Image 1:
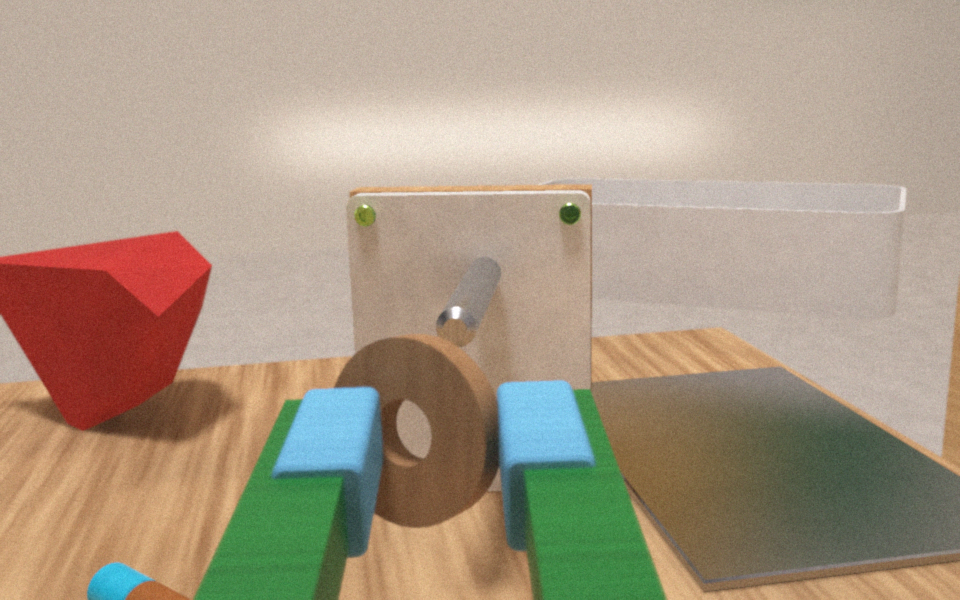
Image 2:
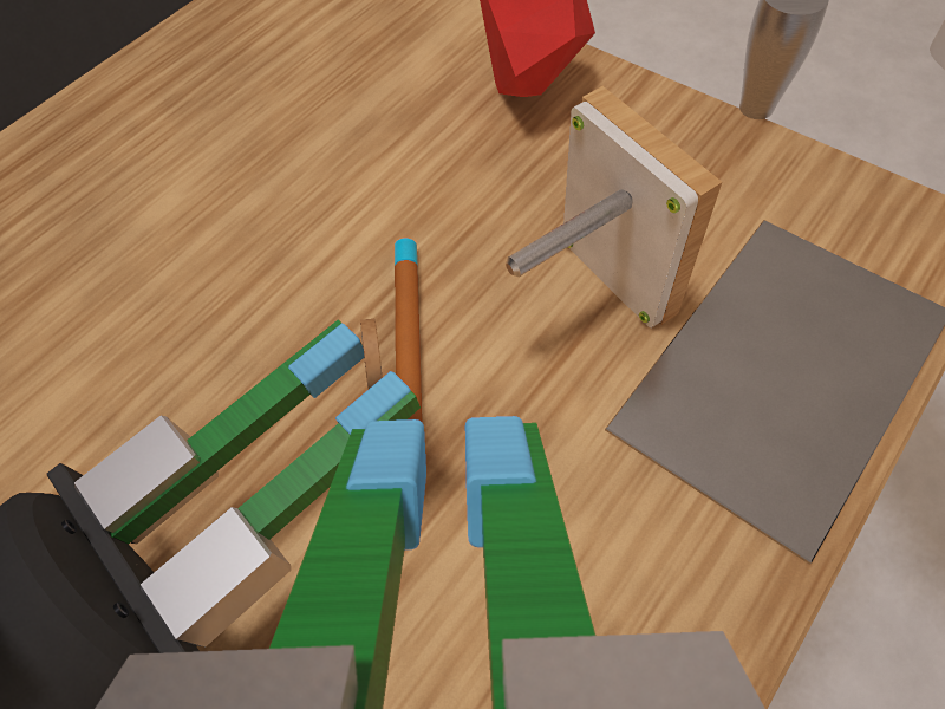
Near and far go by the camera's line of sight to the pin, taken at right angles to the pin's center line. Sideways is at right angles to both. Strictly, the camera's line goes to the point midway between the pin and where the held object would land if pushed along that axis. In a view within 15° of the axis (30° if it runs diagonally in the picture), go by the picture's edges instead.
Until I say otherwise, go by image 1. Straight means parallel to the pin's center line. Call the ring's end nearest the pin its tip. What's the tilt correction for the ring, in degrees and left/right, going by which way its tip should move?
25.5° left

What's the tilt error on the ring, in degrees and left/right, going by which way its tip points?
25.5° right

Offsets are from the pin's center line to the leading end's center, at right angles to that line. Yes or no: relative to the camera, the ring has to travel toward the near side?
No

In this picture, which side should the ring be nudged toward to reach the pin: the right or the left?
It should be nudged toward the left.
